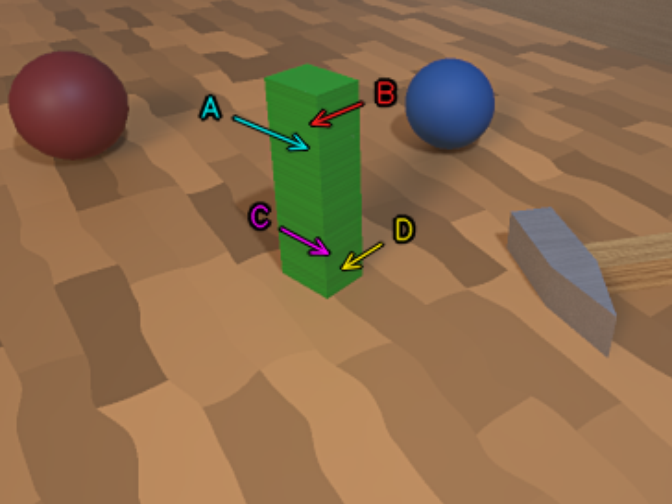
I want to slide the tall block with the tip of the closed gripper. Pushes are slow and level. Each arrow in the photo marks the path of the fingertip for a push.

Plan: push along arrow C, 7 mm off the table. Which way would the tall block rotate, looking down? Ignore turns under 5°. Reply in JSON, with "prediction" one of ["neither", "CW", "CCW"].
{"prediction": "CW"}
